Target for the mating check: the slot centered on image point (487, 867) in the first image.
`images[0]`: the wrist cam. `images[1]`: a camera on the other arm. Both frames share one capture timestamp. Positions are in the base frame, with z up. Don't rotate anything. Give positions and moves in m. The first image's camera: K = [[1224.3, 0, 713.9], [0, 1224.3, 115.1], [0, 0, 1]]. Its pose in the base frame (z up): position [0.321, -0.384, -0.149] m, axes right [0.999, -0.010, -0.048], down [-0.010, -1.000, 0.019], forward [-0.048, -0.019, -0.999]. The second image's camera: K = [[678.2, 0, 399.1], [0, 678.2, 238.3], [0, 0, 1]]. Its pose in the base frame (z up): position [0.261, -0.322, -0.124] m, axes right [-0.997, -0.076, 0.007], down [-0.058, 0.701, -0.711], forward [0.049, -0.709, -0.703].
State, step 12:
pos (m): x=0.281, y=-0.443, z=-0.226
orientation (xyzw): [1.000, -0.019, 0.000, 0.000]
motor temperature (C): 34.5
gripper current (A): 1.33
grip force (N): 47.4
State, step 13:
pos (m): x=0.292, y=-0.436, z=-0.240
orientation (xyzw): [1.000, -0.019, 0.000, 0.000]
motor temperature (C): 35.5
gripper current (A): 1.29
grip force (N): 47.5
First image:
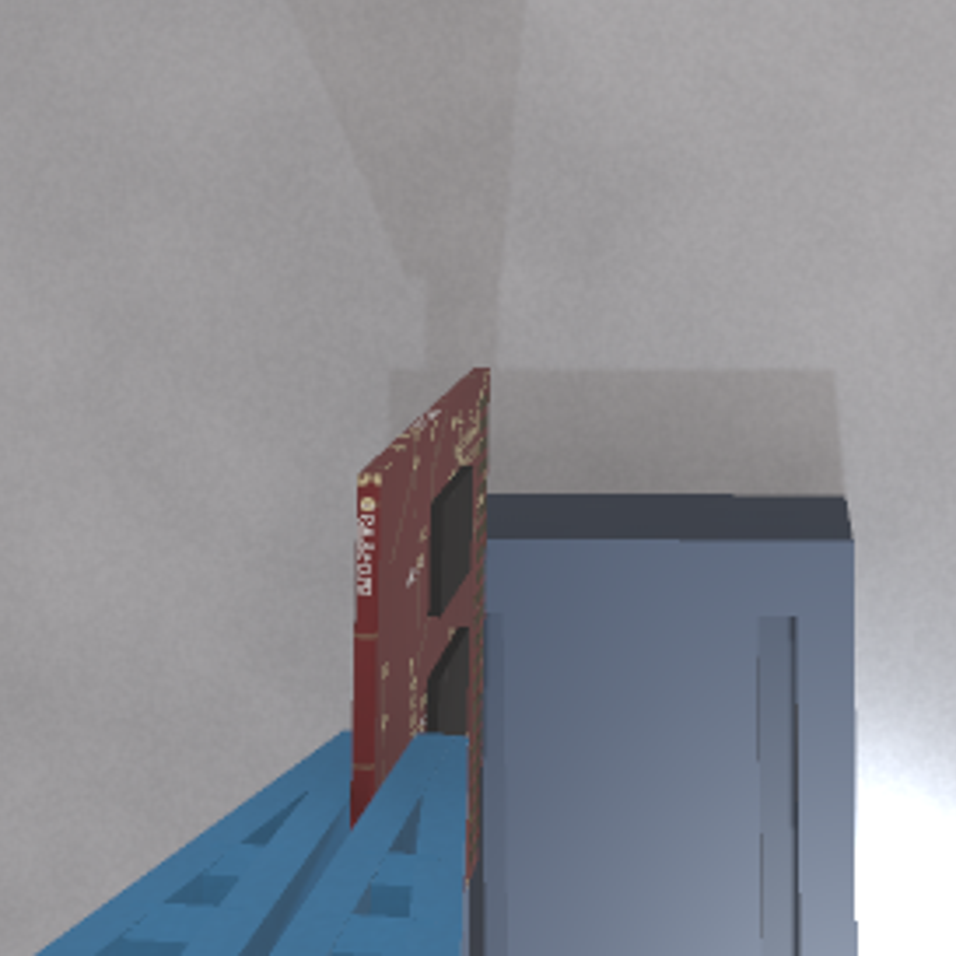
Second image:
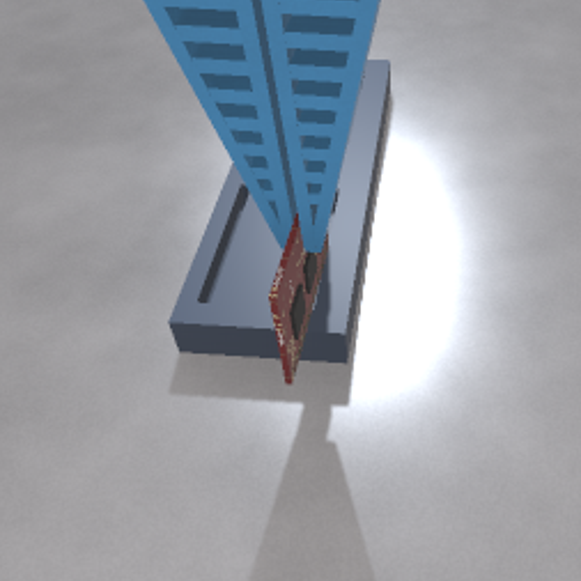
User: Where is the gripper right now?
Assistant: x=0.292, y=-0.436, z=-0.240
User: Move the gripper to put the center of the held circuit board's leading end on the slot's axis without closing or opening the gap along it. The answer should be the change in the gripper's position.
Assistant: x=0.001, y=-0.024, z=0.000
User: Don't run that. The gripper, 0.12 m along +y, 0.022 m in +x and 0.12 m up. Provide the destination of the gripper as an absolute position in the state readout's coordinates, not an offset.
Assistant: x=0.314, y=-0.316, z=-0.120
